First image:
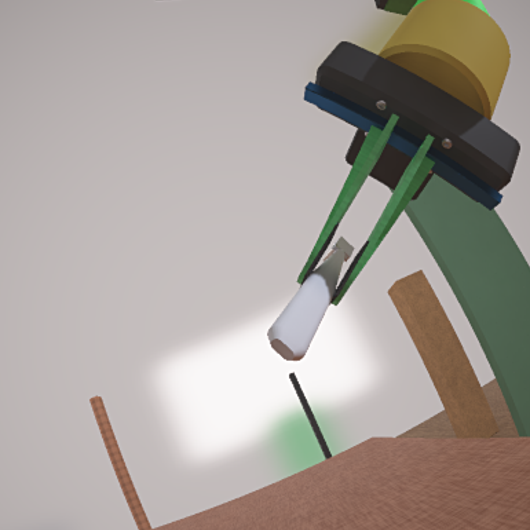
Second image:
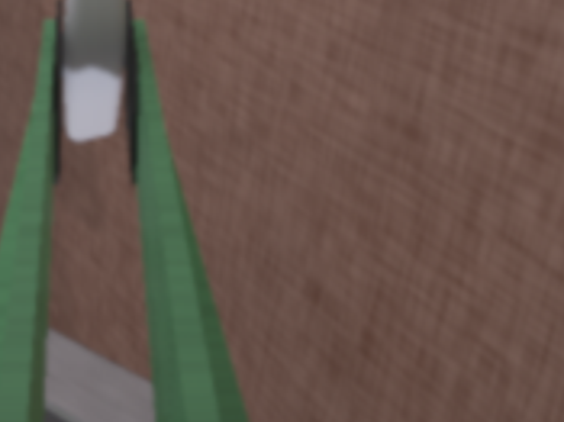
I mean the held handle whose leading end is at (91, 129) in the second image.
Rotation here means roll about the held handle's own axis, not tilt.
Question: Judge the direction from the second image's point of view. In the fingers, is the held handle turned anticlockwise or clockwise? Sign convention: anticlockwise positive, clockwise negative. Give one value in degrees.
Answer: 12.5
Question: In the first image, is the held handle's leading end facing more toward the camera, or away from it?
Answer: toward
